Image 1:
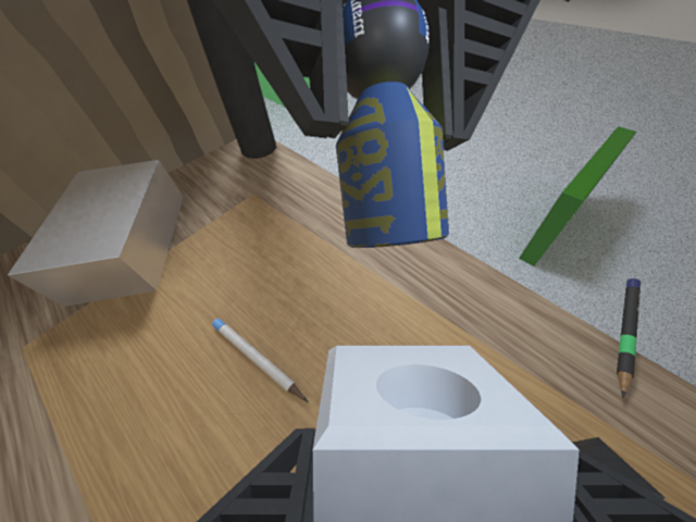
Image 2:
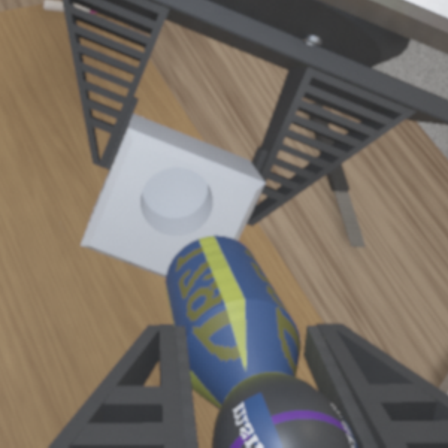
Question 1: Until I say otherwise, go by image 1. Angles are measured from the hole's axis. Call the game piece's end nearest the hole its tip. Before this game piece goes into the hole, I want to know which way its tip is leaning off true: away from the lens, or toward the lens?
Away from the lens
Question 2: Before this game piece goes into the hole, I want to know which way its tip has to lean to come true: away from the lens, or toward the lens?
Toward the lens
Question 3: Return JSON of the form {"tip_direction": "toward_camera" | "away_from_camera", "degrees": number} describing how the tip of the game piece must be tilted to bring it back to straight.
{"tip_direction": "toward_camera", "degrees": 3}
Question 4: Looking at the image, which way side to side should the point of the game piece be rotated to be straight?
Left
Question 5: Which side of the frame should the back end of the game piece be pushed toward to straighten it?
Right
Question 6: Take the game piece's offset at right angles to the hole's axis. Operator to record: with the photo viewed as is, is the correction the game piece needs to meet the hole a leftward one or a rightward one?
Rightward
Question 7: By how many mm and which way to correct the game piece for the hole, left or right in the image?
5.9 mm right
